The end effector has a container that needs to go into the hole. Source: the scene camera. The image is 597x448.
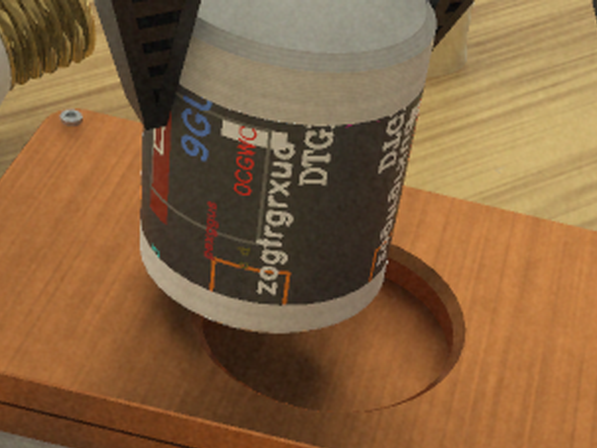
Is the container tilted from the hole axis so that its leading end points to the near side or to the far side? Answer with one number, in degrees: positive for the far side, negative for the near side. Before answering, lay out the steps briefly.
If it were straight, the container would be seen about 51° from end-on
It's seen about 53° from end-on
Its tail end leans 53 - 51 = 2° to the far side, so its leading end points to the near side
=> -2
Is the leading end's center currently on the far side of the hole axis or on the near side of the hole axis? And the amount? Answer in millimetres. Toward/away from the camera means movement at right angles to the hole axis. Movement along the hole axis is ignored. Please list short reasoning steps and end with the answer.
Leading end at [263, 260], hole at [330, 313]
Gap along the axis ≈ 3.4 mm
Pushed straight in, it lands at [262, 274]
Its miss has a component of 30.7 px to the far side
Scale that way ≈ 3.39 px/mm
Offset = 30.7 / 3.39 = 9.1 mm
=> Far side, 9.1 mm
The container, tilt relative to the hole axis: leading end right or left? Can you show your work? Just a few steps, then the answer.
Leading end at [263, 260]
30 mm back along its center line: [280, 121]
If it were straight, that would be at [273, 124]
The difference has a component of 6.7 px right
At about 5.8 px/mm, that's 6.7 / 5.8 = 1.2 mm
Its tail end leans asin(1.2 / 30) = 2° that way, so its leading end points left
=> Left
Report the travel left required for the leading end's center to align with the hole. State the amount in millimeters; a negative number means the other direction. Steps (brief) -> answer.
Leading end at [263, 260], hole at [330, 313]
Gap along the axis ≈ 3.4 mm
Pushed straight in, it lands at [262, 274]
Its miss has a component of 70.9 px left
Scale that way ≈ 5.22 px/mm
Offset = 70.9 / 5.22 = 13.6 mm
=> -13.6
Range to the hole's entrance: 22.7 cm
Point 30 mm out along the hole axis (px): [347, 181]
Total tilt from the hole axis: 3°
